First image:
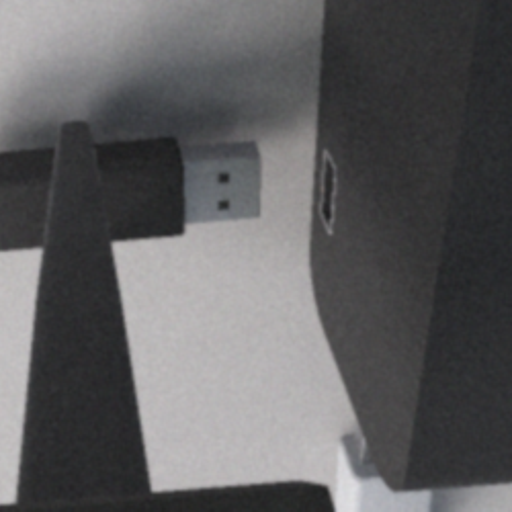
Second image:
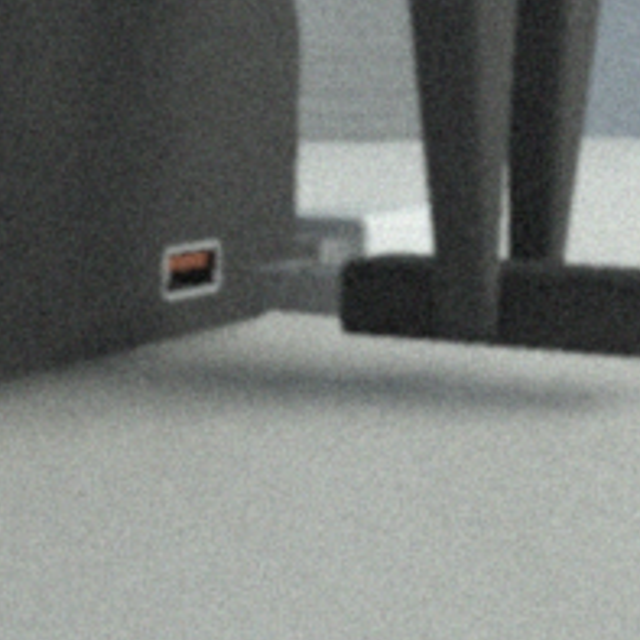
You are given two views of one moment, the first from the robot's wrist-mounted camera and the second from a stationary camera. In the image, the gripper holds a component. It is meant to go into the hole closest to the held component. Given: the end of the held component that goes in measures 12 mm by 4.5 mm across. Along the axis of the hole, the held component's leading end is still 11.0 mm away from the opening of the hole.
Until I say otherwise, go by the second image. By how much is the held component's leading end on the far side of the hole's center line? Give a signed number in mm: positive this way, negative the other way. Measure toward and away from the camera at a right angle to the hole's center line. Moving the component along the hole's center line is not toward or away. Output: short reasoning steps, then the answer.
The second image: tip at [265, 284], hole at [191, 269]
The first image: tip at [257, 179], hole at [328, 192]
Let g be the gap along the axis, d the offset away from the second image's camera, and s the offset downward in the second image
s ≈ 1.0 mm
In the second image it looks 8.3 mm out along the axis: 0.88 g + 0.47 d = 8.3
In the first image it looks -2.9 mm across the axis (down is positive): 0.68 d - 0.73 s = -2.9
Solving: g = 11.1 mm, d = -3.2 mm
Answer: -3.2
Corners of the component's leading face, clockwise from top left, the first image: [255, 139], [261, 156], [260, 218], [253, 200]
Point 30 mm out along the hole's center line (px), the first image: [137, 209]
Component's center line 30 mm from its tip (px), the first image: [66, 196]
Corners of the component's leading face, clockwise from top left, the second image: [241, 268], [289, 259], [288, 299], [241, 310]
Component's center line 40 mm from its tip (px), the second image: [616, 310]
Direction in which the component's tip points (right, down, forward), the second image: [-0.91, -0.06, 0.41]
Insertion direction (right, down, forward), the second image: [-0.91, -0.06, 0.41]
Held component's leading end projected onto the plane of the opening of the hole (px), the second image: [178, 277]
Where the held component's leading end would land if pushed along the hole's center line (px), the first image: [328, 173]
